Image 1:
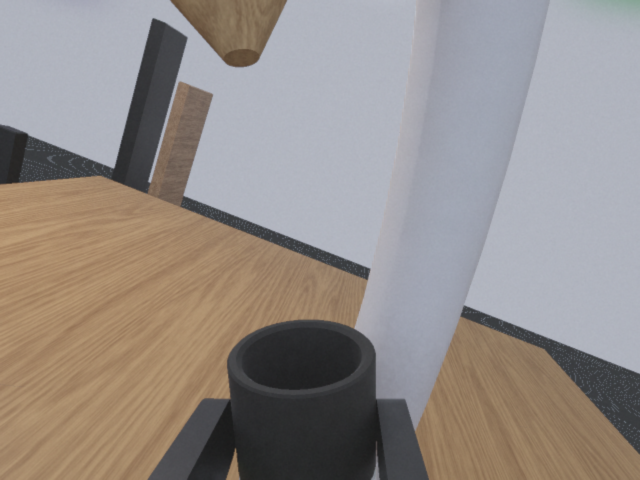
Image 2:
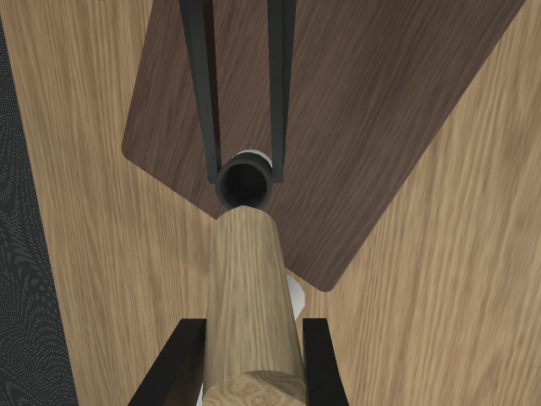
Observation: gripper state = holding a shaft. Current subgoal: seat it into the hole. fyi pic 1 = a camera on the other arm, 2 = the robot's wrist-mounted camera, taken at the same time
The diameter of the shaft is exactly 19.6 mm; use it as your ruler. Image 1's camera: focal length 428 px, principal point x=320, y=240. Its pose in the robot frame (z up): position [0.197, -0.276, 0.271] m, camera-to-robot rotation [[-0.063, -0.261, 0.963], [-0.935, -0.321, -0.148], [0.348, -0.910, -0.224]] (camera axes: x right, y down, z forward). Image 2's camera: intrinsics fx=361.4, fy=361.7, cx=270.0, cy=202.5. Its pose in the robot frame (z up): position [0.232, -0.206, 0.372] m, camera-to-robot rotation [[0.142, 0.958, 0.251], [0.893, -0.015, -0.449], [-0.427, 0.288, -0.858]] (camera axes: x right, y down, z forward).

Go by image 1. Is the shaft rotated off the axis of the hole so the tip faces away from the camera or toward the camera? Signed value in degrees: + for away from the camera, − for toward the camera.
-20
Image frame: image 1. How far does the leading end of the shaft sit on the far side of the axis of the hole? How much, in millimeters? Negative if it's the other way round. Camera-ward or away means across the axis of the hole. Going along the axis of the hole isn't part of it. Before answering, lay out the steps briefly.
Image 1: tip at x=241, y=58, hole at x=301, y=351
Image 2: tip at x=243, y=211, hole at x=243, y=187
Let g be the gap along the axis, d the offset away from image 1's camera, and s the offset to the right in image 1
s ≈ -6.3 mm
In image 1 it looks 40.7 mm out along the axis: 0.87 g + 0.49 d + 0.02 s = 40.7
In image 2 it looks 3.9 mm across the axis (right is positive): 0.66 d - 0.76 s = 3.9
Solving: g = 47.7 mm, d = -1.3 mm
=> -1.3
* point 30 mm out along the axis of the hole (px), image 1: x=292, y=180
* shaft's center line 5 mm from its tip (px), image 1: x=236, y=25
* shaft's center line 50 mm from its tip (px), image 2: x=252, y=349
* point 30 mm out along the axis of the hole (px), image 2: x=233, y=204
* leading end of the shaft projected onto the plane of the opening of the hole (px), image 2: x=256, y=181
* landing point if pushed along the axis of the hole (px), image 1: x=265, y=358
